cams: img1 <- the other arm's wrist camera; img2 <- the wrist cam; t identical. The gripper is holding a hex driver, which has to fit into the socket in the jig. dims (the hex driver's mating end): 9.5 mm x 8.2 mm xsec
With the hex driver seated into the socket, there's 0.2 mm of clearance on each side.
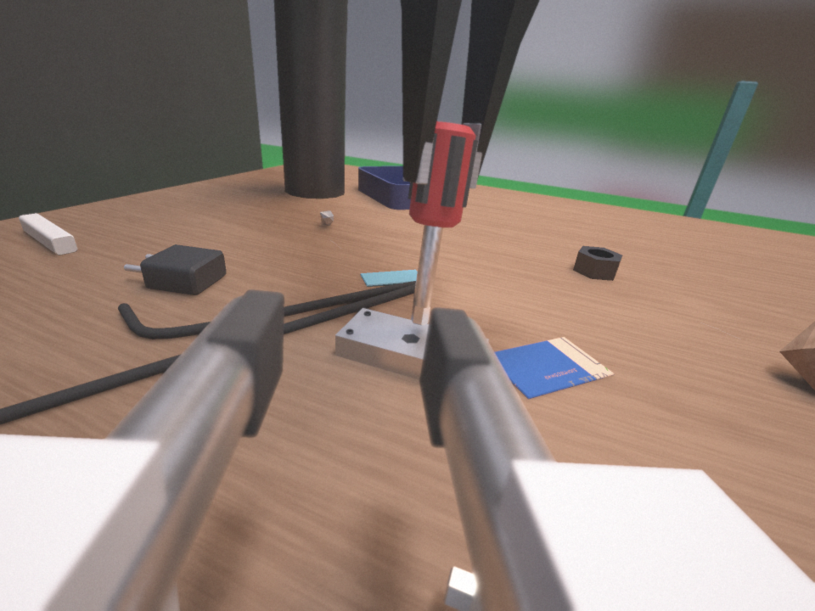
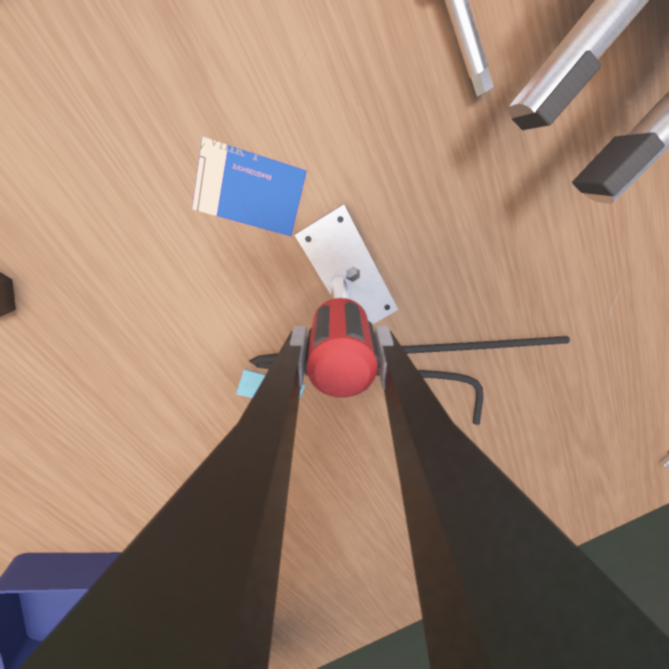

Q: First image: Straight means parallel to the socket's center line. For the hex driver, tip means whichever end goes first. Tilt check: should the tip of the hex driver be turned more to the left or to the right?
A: right

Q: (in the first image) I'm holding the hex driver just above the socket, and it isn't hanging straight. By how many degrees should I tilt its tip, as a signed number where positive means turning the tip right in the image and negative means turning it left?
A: 3°

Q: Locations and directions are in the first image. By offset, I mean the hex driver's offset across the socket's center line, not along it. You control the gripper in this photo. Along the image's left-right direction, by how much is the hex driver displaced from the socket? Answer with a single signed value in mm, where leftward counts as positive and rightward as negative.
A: -3.6 mm

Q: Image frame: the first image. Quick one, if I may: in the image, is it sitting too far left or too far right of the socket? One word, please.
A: right

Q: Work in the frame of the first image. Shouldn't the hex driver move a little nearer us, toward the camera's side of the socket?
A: Yes

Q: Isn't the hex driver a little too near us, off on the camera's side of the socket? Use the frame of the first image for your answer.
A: No

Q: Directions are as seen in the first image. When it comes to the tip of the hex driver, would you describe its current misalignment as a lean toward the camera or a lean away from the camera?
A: Toward

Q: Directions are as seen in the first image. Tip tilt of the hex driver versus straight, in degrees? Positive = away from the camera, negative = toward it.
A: -9°

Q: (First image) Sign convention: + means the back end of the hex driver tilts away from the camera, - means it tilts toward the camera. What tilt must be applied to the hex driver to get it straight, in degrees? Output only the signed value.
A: -9
